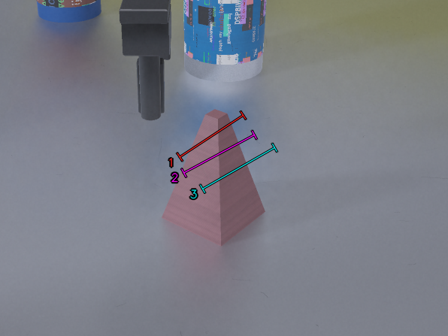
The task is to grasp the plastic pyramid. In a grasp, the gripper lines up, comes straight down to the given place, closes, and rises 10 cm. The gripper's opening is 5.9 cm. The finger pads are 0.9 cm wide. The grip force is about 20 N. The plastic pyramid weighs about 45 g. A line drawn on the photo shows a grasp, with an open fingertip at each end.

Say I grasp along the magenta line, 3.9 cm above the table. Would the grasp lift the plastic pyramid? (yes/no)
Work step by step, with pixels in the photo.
Open fingertips: (183, 172) and (254, 134)
Way in: clear.
The fingers overlap it by 2.6 cm from their tips.
Width at the pads: 2.2 cm
Once gripped, the pads press on it about 15° from head-on.
Weight: about 45 g
Center of mass: (214, 185), 0.0 cm horizontally from the middle of where it's gripped
The pads can hold that.
Answer: yes
